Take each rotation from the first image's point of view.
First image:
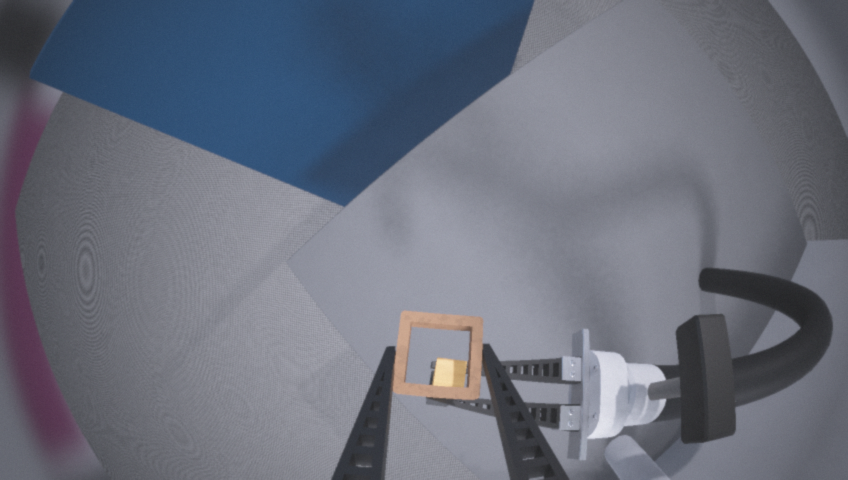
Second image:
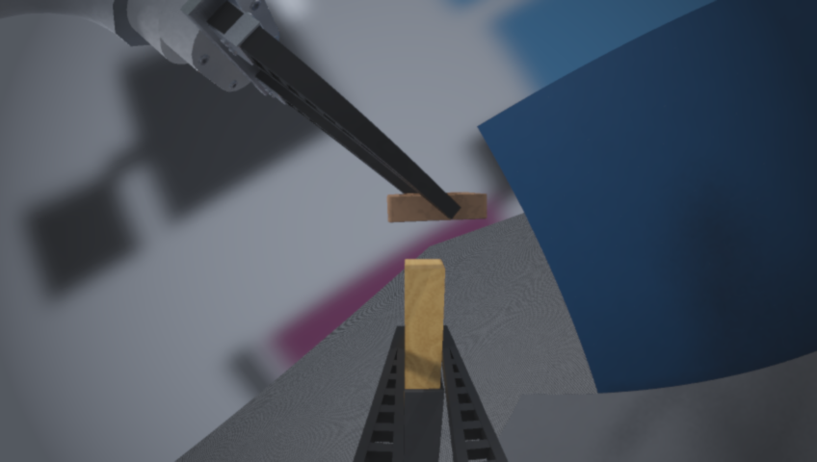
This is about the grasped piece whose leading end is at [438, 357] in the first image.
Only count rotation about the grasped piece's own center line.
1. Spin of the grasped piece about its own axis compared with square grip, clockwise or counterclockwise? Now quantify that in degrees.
Clockwise, 7°
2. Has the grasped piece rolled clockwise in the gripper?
Yes
